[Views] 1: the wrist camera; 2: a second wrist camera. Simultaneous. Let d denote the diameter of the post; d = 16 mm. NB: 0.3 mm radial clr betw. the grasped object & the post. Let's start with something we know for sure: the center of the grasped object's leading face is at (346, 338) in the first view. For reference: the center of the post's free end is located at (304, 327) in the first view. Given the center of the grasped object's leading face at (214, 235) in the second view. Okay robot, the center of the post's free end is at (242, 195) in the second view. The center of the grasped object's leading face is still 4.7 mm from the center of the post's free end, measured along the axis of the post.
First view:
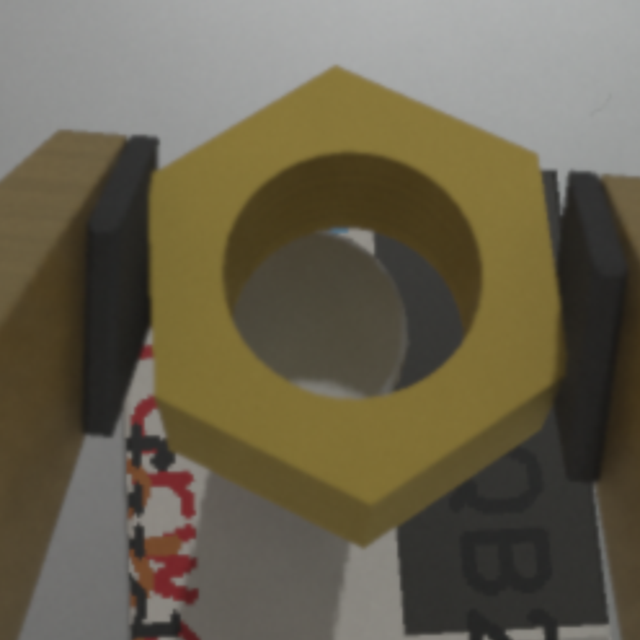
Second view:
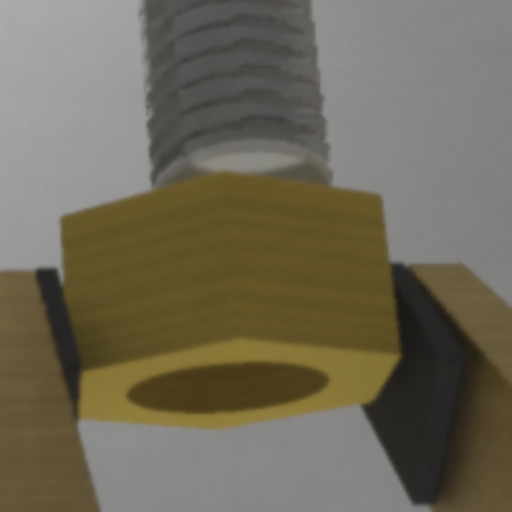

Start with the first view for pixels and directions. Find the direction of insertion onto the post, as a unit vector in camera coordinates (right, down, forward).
[0.01, 0.32, 0.95]
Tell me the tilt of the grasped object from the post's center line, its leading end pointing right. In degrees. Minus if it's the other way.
1
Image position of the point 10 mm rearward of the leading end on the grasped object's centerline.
(350, 290)
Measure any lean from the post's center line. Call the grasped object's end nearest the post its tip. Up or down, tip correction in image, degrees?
Up 8°
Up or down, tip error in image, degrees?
Down 8°
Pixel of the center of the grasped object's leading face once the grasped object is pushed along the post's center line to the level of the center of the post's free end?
(344, 349)
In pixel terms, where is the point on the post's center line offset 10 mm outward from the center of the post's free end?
(307, 299)
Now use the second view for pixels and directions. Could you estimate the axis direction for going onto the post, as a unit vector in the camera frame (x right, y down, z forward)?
[-0.01, -0.92, 0.40]
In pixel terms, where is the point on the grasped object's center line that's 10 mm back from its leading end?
(223, 347)
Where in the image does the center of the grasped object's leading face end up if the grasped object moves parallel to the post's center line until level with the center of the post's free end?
(210, 187)
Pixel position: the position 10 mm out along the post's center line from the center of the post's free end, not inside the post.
(251, 298)
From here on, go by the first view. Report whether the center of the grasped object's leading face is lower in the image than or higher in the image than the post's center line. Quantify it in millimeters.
Lower, 2 mm
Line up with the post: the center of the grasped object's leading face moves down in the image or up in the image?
Up
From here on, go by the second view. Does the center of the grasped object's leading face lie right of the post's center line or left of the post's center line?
Left
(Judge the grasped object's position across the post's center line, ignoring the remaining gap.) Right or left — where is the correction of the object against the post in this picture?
Right
